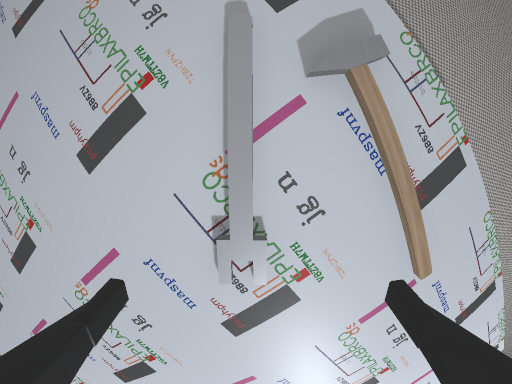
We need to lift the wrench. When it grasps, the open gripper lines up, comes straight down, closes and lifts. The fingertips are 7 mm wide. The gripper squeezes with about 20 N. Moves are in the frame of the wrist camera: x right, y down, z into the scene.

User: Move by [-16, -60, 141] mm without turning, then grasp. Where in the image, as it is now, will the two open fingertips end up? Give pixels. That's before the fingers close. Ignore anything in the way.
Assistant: [182, 170] and [296, 170]

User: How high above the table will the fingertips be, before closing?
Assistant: 4 mm

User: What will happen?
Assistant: It's held firmly, and lifts cleanly.
